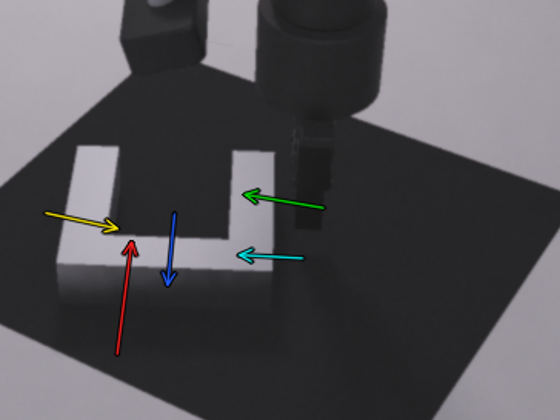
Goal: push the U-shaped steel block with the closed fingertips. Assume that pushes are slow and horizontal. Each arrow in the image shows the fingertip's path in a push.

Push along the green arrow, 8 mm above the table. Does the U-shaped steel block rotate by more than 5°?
Yes.
